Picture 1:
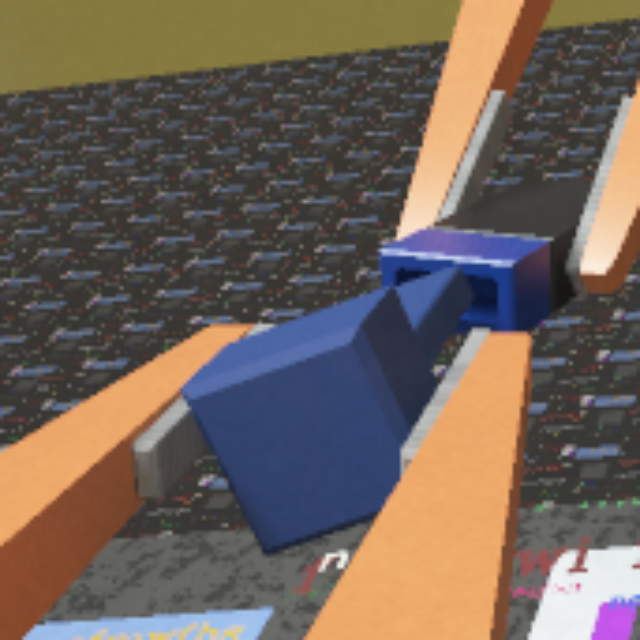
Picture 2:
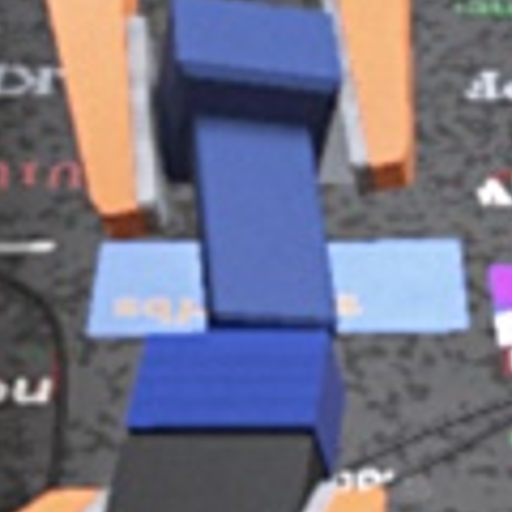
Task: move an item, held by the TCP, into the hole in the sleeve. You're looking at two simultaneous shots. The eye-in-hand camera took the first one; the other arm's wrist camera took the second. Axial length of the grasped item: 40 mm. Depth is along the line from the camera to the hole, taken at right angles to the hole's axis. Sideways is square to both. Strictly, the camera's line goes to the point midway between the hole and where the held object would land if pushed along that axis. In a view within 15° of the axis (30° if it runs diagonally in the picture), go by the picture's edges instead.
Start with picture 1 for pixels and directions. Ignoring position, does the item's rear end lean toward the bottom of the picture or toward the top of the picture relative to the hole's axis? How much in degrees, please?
down, 9°
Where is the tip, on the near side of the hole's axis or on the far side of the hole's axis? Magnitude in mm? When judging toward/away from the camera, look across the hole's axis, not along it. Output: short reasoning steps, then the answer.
Picture 1: tip at (419, 298), hole at (446, 295)
Picture 2: tip at (273, 335), hole at (250, 359)
Let g be the gap along the axis, d the offset away from picture 1's camera, and s the offset downward in picture 1
s ≈ -1.2 mm
In picture 1 it looks 2.6 mm out along the axis: 0.51 g + 0.86 d + 0.01 s = 2.6
In picture 2 it looks 2.6 mm out along the axis: 0.81 g - 0.14 d - 0.57 s = 2.6
Solving: g = 2.6 mm, d = 1.5 mm
=> far side, 1.5 mm
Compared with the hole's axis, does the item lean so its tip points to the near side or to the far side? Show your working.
Tip at (419, 298)
30 mm back along its center line: (341, 402)
If it were straight, that would be at (263, 387)
The difference has a component of 52.4 px to the near side
At about 9.32 px/mm, that's 52.4 / 9.32 = 5.6 mm
Its rear end leans asin(5.6 / 30) = 11° that way, so its tip points to the far side
=> far side
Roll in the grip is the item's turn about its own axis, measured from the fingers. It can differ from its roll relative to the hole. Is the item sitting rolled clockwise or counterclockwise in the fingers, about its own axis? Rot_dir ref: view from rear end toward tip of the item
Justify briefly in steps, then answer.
Across its tip, its midline runs from (413, 284) to (426, 311)
Square in the fingers, that would run from (419, 283) to (420, 312)
So it's rolled about 22° counterclockwise
=> counterclockwise
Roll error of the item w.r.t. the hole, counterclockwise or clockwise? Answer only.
counterclockwise
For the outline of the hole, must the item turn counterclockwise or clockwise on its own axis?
clockwise
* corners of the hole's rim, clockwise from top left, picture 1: (393, 267), (498, 277), (498, 324), (395, 312)
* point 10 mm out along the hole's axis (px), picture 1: (403, 321)
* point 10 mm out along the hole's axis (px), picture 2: (266, 275)
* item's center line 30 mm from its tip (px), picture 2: (247, 120)
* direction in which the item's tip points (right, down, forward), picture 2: [0.23, 0.76, -0.60]
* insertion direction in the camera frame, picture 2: [-0.01, 0.81, -0.59]
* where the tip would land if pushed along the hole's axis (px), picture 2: (269, 357)
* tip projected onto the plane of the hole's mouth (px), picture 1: (430, 291)
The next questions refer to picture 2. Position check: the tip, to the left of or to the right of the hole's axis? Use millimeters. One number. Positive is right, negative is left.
1.7
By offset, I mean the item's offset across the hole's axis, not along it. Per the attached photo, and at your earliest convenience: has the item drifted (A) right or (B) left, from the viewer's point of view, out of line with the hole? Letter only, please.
A
